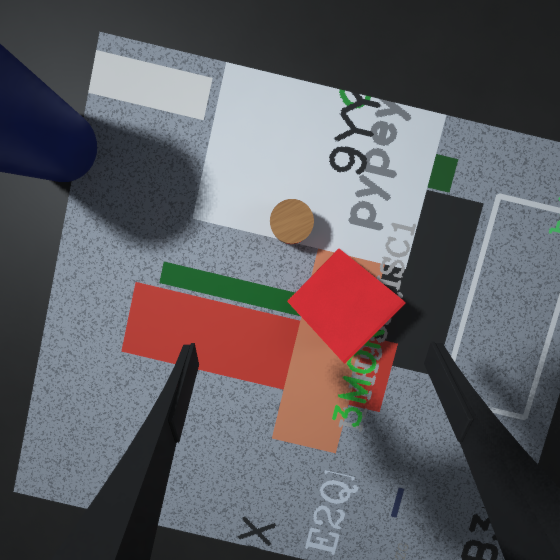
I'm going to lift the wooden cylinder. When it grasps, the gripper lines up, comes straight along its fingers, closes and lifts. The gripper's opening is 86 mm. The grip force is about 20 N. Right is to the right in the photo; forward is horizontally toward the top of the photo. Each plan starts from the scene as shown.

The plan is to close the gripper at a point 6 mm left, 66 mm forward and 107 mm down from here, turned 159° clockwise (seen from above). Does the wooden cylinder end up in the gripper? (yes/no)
yes

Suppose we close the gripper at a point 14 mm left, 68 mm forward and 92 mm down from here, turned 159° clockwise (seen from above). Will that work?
No.

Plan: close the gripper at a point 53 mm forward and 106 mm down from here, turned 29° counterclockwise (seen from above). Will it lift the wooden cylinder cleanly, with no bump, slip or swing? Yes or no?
Yes

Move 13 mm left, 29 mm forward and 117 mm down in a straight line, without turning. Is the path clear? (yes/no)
no

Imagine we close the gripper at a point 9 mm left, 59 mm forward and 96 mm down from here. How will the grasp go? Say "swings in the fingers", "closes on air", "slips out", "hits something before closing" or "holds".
holds

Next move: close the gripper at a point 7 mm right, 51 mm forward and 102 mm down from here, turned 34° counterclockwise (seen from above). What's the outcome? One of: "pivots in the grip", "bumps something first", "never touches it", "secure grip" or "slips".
slips

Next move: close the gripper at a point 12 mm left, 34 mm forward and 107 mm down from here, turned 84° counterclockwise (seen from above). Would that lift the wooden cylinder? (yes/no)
yes

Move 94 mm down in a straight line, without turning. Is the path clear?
No.

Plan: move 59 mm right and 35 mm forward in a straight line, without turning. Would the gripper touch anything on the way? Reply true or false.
false

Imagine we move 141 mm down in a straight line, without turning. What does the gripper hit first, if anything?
The wedge

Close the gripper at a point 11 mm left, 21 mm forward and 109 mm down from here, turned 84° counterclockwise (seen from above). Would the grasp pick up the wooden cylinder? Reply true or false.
false
